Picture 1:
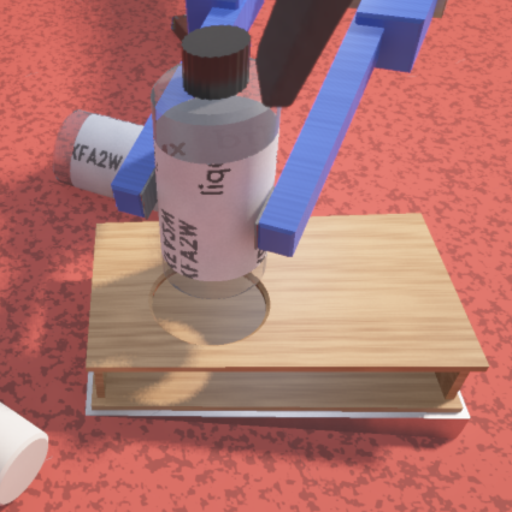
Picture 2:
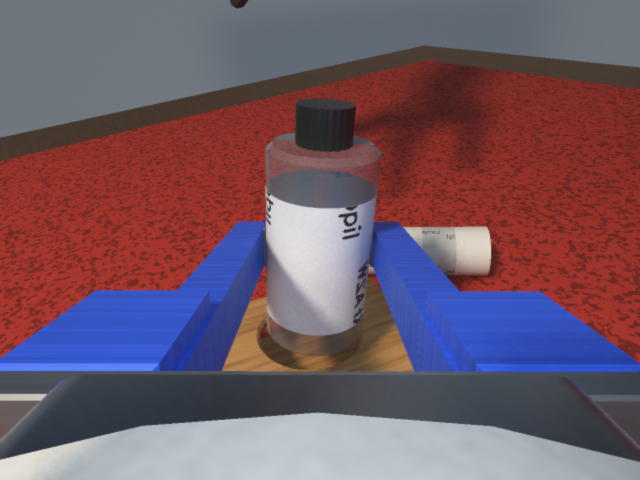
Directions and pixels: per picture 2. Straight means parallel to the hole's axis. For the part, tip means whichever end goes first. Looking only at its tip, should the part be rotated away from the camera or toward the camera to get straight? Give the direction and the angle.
Away from the camera, 2°
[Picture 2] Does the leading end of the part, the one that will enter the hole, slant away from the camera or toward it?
toward
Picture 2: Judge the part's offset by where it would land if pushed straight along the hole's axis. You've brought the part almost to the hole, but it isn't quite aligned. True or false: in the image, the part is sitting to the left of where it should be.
False
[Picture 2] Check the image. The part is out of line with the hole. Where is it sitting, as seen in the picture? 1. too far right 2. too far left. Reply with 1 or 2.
1
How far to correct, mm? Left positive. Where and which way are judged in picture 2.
1.8 mm
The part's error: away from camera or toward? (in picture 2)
Toward the camera.
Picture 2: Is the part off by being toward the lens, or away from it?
Toward the lens, 8.2 mm.
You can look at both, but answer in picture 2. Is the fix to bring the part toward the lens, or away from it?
Away from the lens, 8.2 mm.
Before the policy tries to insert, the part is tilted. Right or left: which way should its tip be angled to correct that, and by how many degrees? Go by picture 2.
Right, 3 degrees
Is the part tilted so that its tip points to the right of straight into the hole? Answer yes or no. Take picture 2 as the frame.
no
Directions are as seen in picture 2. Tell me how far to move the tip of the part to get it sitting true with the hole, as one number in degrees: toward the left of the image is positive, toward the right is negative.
-3°
